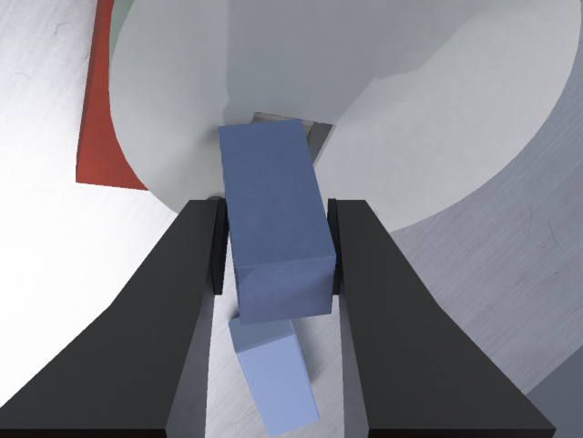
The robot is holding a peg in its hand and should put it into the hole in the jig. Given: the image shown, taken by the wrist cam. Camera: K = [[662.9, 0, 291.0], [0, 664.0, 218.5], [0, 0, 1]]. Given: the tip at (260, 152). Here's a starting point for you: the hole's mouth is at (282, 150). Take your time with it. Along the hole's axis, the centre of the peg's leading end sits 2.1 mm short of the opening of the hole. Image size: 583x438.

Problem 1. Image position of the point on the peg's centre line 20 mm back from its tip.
(274, 230)
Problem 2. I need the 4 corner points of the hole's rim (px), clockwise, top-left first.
(255, 114), (333, 126), (305, 182), (232, 173)
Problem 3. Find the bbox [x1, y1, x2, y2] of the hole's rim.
[232, 114, 333, 182]
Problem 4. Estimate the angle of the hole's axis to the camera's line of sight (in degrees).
45
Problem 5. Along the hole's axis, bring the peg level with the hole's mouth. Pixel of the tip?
(259, 145)
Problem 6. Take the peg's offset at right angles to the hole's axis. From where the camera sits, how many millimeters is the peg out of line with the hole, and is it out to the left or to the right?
4.1 mm, to the left
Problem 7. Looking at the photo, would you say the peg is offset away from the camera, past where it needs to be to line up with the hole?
No
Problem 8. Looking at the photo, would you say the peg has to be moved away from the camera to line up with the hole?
Yes
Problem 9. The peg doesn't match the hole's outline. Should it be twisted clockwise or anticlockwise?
clockwise
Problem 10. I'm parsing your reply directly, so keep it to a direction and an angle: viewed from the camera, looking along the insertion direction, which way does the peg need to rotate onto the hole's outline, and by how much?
clockwise 19°
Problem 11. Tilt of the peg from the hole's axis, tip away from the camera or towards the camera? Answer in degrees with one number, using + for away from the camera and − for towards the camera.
+3
